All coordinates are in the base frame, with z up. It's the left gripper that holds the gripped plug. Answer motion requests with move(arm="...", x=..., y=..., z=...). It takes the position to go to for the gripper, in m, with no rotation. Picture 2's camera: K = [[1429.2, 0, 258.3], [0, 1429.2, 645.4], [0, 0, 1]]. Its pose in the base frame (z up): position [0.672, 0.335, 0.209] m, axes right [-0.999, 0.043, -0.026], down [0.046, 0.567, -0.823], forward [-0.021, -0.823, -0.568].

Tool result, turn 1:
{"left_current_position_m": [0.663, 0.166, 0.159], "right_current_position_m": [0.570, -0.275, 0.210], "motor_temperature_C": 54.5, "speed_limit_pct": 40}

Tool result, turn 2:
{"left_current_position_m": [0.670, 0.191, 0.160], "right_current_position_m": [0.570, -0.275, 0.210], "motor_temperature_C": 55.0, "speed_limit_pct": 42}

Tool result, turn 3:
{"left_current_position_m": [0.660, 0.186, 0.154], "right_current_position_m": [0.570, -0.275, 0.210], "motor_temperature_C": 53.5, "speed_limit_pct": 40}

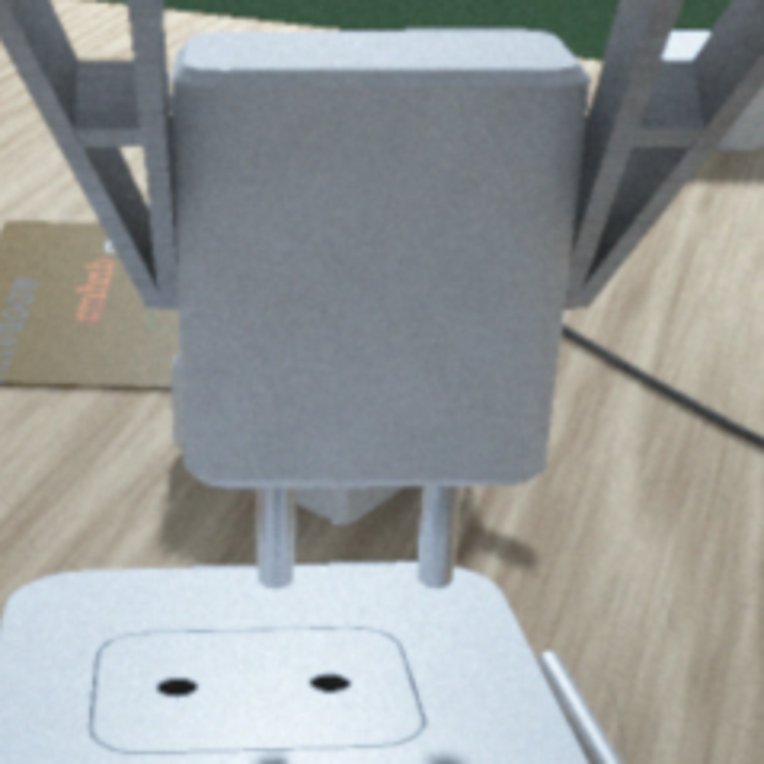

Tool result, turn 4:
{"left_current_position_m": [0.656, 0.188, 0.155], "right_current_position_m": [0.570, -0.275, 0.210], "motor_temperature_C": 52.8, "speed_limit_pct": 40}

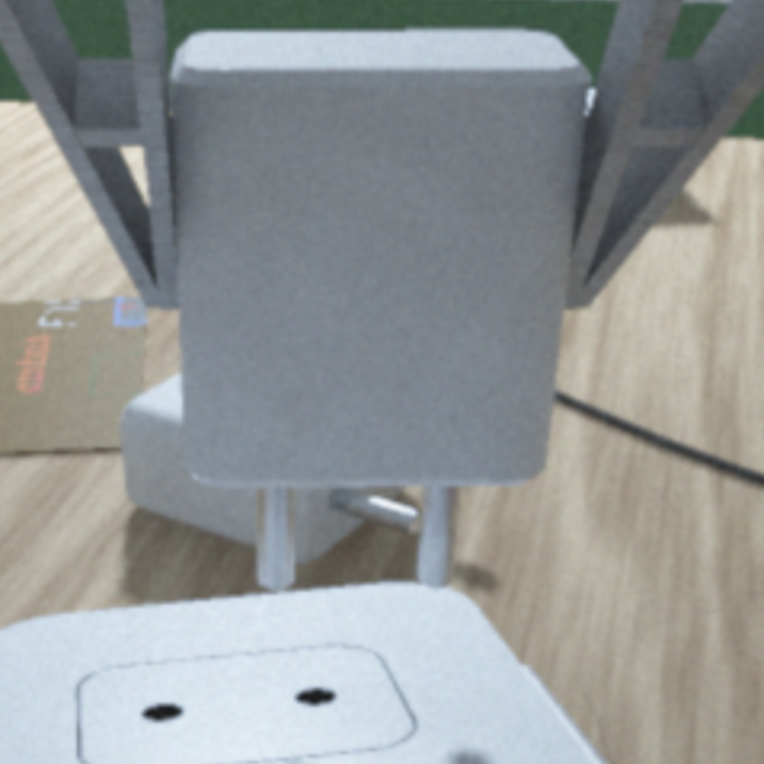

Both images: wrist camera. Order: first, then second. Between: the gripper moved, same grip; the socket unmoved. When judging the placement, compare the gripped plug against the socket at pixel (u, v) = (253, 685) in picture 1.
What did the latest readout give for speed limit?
40%
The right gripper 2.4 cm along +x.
move(arm="right", x=0.594, y=-0.275, z=0.210)
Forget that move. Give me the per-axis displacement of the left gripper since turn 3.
[-0.004, 0.002, 0.001]
